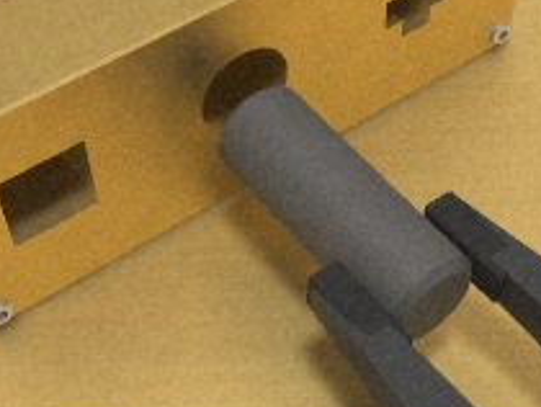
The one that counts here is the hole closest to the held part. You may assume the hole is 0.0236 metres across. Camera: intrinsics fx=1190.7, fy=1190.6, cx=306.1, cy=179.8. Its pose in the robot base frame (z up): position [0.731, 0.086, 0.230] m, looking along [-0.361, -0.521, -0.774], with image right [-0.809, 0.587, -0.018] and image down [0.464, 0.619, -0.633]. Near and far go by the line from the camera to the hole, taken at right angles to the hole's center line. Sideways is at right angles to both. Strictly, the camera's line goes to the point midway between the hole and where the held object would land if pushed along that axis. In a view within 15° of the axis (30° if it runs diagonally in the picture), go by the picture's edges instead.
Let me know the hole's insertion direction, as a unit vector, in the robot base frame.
[0.00, -1.00, 0.00]
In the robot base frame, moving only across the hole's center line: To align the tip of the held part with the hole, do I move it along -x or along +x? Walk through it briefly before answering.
Move right ≈ 3.5 mm, along [-0.90, 0.00, 0.43]
Move farther from the camera ≈ 2.0 mm, along [-0.43, 0.00, -0.90]
x: 3.5 × -0.9 + 2.0 × -0.43 = -4.0 mm
Answer: -x
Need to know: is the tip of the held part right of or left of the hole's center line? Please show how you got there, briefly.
Tip at [253, 122], hole at [245, 91]
Gap along the axis ≈ 9.2 mm
Pushed straight in, it lands at [230, 97]
Its miss has a component of 15.7 px left
Scale that way ≈ 4.42 px/mm
Offset = 15.7 / 4.42 = 3.6 mm
Answer: Left
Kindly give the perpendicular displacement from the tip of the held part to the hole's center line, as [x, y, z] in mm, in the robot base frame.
[-4.1, 0.0, -0.3]
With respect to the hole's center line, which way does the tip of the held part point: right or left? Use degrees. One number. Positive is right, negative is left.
-1
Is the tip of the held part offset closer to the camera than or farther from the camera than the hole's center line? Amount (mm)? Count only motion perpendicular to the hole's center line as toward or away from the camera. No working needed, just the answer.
2.0 mm closer
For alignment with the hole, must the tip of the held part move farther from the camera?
Yes
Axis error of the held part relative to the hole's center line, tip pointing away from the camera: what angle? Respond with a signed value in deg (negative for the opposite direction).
-3
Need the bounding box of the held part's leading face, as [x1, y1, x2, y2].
[219, 88, 286, 154]
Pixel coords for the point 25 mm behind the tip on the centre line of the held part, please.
[323, 193]
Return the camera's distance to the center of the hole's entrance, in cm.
27.1 cm
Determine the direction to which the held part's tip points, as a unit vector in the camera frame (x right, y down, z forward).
[-0.62, -0.63, 0.48]
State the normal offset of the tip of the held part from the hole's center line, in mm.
4.1
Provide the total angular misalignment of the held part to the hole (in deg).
3
